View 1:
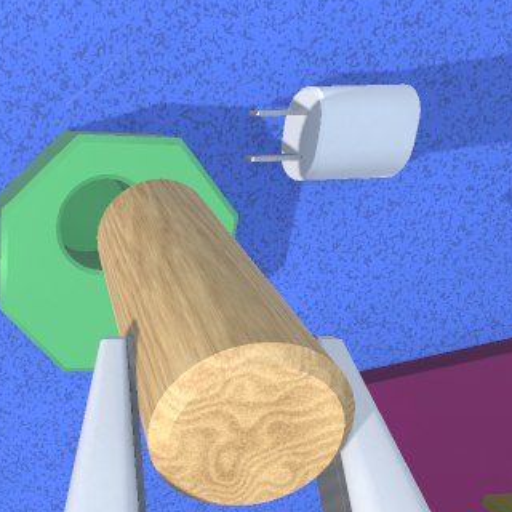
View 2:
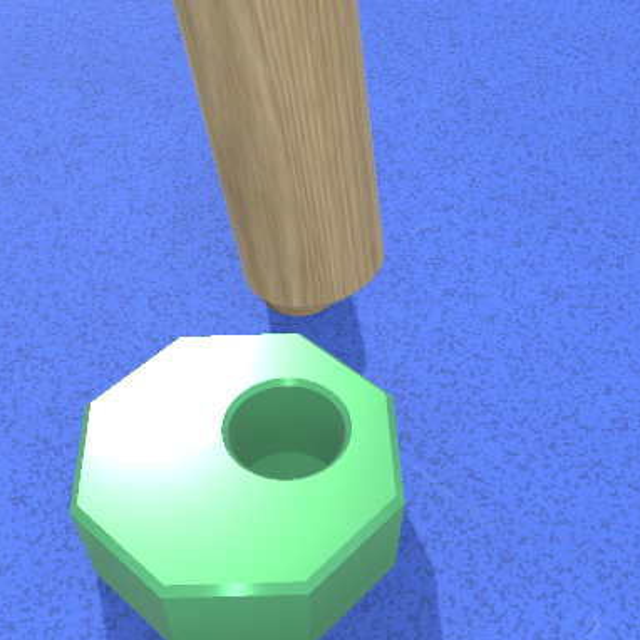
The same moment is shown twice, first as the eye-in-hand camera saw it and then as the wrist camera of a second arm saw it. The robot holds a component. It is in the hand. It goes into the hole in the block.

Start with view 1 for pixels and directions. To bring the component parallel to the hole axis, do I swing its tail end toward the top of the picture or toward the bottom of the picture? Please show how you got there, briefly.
Tip at (152, 233)
50 mm back along its center line: (208, 346)
If it were straight, that would be at (251, 300)
The difference has a component of 48.0 px toward the bottom of the picture
At about 6.57 px/mm, that's 48.0 / 6.57 = 7.3 mm
Its tail end leans asin(7.3 / 50) = 8° that way, so its tip points toward the top of the picture
Answer: up

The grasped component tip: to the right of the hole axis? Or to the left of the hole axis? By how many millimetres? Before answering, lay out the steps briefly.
Tip at (152, 233), hole at (105, 226)
Gap along the axis ≈ 44.1 mm
Pushed straight in, it lands at (108, 204)
Its miss has a component of 1.7 px to the right
Scale that way ≈ 3.46 px/mm
Offset = 1.7 / 3.46 = 0.5 mm
Answer: 0.5 mm right

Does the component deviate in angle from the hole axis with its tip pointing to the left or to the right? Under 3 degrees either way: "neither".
right

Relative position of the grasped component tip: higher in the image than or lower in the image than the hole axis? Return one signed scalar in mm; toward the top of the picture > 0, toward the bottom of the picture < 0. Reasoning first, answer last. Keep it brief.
Tip at (152, 233), hole at (105, 226)
Gap along the axis ≈ 44.1 mm
Pushed straight in, it lands at (108, 204)
Its miss has a component of 22.3 px toward the top of the picture
Scale that way ≈ 3.61 px/mm
Offset = 22.3 / 3.61 = 6.2 mm
Answer: 6.2

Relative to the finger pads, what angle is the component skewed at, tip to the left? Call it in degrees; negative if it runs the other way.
0
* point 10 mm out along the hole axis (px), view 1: (113, 233)
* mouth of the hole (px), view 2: (286, 426)
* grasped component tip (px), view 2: (315, 270)
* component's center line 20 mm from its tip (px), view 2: (296, 165)
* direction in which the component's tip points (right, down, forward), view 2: [0.18, 0.62, 0.76]
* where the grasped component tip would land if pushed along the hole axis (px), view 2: (314, 427)
